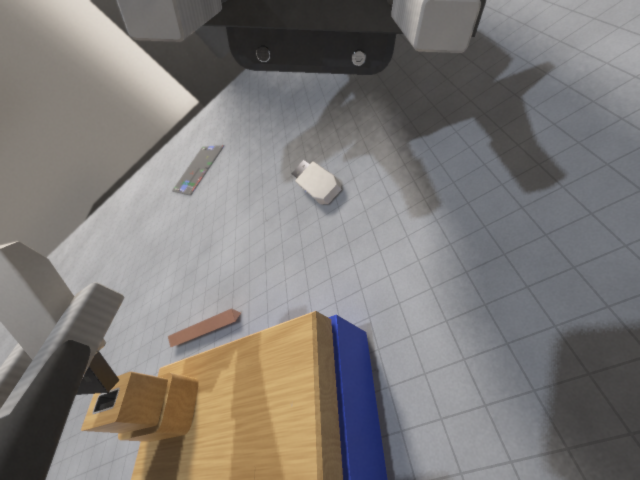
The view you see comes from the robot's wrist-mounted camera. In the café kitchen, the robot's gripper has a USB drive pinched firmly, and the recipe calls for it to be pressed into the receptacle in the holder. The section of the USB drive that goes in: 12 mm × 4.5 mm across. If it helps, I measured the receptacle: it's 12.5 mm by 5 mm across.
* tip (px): (98, 387)
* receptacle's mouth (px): (105, 401)
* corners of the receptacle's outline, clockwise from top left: (99, 396), (119, 389), (113, 406), (93, 412)
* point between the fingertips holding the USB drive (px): (74, 312)
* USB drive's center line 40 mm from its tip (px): (6, 267)
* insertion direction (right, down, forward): [0.57, 0.47, 0.67]
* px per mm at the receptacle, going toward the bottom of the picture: 3.7
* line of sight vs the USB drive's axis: 63 degrees
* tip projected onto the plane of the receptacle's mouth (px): (129, 392)
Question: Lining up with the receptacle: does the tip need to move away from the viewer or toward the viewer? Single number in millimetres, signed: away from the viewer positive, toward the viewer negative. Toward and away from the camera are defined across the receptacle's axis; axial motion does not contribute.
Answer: +13.1
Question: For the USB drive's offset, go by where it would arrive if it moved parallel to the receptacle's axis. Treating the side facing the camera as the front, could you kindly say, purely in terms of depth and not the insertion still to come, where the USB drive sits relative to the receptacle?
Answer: In front of it
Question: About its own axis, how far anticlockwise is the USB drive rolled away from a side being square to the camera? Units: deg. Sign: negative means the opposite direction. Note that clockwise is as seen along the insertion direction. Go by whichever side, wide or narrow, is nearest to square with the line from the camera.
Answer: +30
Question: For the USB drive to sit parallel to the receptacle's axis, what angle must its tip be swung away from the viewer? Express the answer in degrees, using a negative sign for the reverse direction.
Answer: -12
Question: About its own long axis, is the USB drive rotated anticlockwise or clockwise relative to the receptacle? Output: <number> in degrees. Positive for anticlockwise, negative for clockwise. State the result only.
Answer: +1
